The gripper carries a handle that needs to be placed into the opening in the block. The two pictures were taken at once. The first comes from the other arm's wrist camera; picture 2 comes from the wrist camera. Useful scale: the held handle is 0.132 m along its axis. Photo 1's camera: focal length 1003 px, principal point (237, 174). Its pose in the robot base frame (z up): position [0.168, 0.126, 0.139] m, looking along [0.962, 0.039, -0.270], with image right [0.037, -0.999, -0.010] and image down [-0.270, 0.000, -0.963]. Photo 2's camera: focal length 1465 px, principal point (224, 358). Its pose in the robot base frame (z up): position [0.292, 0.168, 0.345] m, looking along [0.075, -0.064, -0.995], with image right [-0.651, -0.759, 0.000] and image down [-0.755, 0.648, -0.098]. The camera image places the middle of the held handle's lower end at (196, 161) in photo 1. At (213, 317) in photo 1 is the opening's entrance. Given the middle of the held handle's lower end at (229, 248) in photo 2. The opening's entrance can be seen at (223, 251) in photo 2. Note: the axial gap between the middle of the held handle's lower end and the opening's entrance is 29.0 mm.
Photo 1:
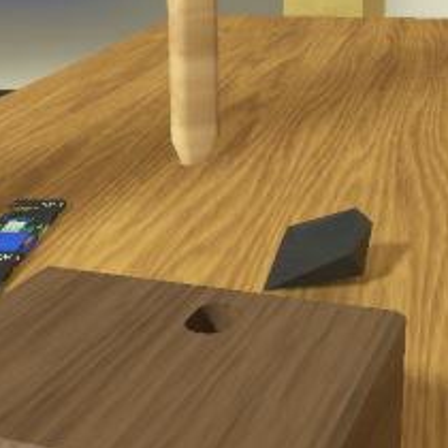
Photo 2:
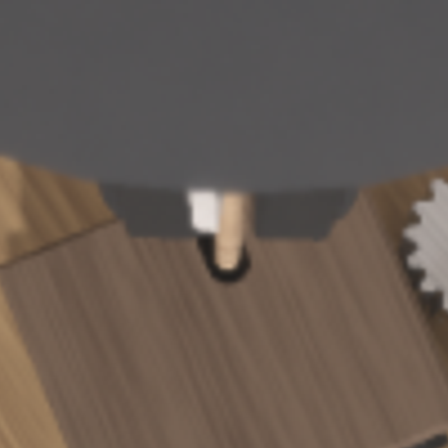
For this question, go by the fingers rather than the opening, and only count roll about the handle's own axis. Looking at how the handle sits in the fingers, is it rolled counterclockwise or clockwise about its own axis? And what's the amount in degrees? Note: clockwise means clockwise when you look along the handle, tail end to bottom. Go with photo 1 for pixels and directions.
clockwise, 10°
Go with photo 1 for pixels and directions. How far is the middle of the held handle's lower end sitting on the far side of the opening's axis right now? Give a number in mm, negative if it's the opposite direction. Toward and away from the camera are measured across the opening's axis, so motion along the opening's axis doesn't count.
-4
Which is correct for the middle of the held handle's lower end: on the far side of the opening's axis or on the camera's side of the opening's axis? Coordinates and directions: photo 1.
camera's side
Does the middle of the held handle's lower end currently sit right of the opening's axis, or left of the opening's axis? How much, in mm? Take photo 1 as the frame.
left, 2 mm
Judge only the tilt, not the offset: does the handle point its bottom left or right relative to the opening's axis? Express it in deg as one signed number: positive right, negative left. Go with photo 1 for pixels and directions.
0
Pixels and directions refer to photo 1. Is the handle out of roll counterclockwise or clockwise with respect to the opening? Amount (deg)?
clockwise, 34°
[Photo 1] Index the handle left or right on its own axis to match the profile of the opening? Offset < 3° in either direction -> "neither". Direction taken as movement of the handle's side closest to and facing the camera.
right
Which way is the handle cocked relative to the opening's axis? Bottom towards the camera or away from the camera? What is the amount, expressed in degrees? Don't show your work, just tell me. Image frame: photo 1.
0°
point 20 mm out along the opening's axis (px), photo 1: (211, 207)
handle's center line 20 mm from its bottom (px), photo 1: (193, 37)
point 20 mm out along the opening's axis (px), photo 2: (223, 232)
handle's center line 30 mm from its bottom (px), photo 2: (230, 213)
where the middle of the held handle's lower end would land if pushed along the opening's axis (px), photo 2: (229, 274)
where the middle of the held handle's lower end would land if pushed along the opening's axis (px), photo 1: (199, 327)
